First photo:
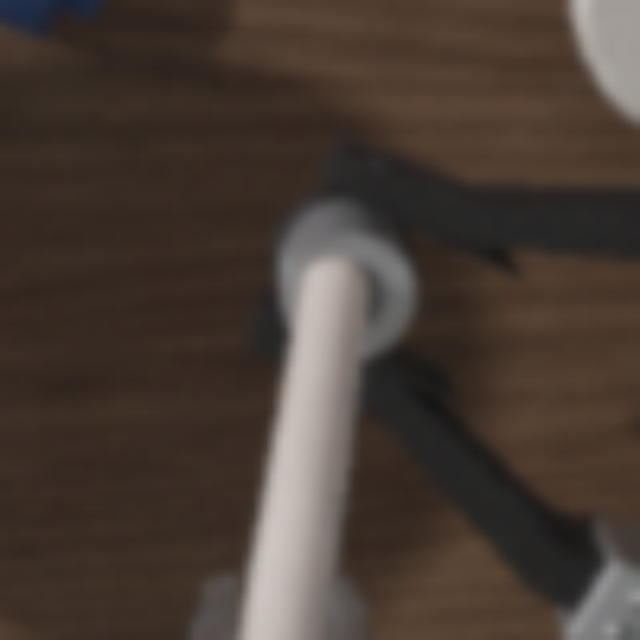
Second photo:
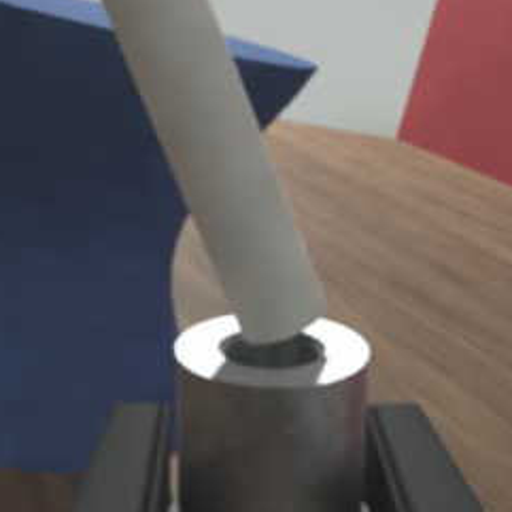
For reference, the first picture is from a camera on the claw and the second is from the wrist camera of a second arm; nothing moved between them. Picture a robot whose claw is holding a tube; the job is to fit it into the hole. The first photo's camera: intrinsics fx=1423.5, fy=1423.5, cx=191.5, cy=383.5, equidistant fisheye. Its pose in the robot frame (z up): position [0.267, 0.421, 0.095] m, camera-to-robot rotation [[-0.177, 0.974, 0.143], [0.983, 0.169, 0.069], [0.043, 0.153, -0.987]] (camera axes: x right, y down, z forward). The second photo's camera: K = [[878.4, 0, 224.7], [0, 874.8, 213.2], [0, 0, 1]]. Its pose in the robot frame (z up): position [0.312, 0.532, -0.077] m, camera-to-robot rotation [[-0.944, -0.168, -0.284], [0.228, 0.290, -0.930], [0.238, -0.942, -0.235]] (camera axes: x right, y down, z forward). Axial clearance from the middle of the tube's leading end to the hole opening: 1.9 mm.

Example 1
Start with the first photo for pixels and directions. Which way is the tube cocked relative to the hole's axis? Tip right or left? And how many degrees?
Right, 9 degrees
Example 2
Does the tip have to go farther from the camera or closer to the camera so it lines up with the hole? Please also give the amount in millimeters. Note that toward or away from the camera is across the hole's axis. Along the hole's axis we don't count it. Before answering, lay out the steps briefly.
The first photo: tip at [336, 285], hole at [348, 297]
The second photo: tip at [284, 319], hole at [271, 346]
Let g be the gap along the axis, d the offset away from the first photo's camera, and s the offset to the right in the first photo
s ≈ -1.5 mm
In the first photo it looks -2.0 mm out along the axis: 0.31 g + 0.95 d + 0.01 s = -2.0
In the second photo it looks 2.8 mm out along the axis: 0.93 g - 0.22 d - 0.31 s = 2.8
Solving: g = 1.9 mm, d = -2.7 mm
Answer: Farther, 2.7 mm
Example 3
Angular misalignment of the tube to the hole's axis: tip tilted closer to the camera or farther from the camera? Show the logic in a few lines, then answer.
Tip at [336, 285]
50 mm back along its center line: [297, 544]
If it were straight, that would be at [350, 419]
The difference has a component of 131.8 px farther from the camera
At about 7.95 px/mm, that's 131.8 / 7.95 = 16.6 mm
Its tail end leans asin(16.6 / 50) = 19° that way, so its tip points closer to the camera
Answer: Closer
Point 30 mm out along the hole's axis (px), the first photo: [357, 370]
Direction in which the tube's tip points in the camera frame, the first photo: [0.16, -0.66, 0.73]
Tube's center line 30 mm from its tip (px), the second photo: [173, 43]
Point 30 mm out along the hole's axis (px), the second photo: [275, 41]
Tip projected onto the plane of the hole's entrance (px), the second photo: [283, 336]
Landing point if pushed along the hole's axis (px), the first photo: [335, 281]
